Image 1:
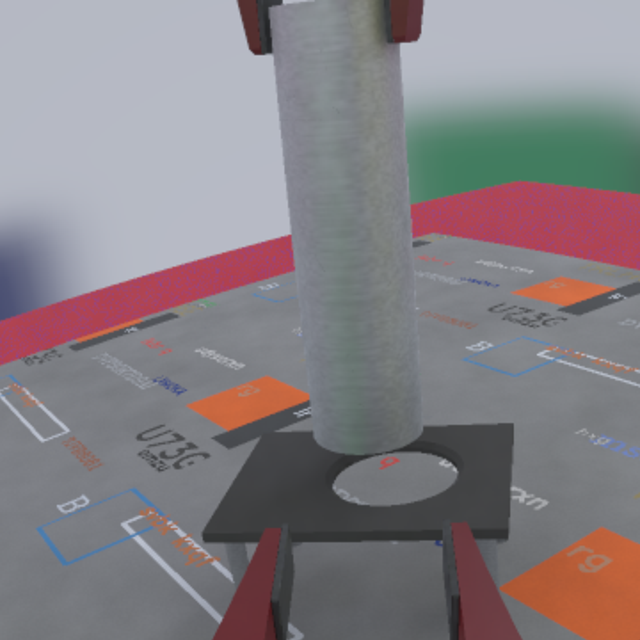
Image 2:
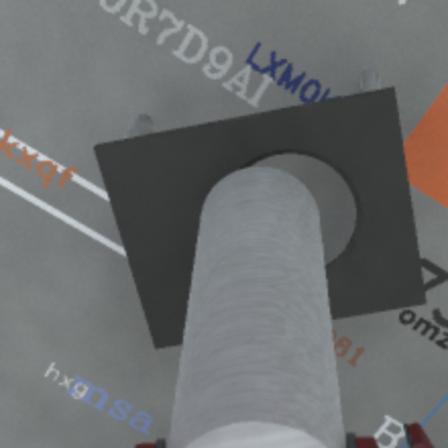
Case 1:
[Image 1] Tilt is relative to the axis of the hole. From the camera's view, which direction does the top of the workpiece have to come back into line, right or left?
Left
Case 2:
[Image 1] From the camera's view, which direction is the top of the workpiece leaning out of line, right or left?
Right
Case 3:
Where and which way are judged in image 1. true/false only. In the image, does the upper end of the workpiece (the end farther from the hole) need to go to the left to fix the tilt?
true
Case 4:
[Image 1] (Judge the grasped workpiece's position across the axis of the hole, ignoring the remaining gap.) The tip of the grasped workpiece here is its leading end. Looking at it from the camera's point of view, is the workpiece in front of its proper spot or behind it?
behind
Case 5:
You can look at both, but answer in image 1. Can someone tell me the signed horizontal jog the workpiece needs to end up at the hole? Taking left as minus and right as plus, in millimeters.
+5.2 mm
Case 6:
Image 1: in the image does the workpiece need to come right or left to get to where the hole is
right
